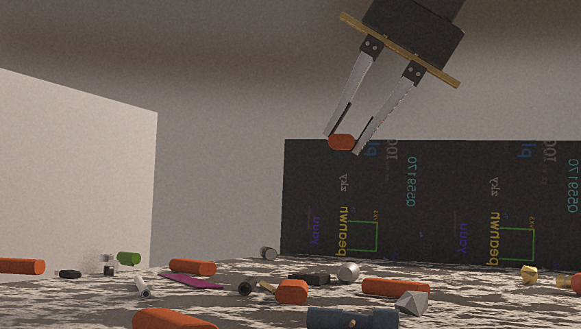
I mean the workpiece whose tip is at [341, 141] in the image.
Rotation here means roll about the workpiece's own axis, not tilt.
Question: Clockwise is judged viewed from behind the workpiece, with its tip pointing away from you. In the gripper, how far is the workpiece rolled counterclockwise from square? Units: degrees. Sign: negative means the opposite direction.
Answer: -30
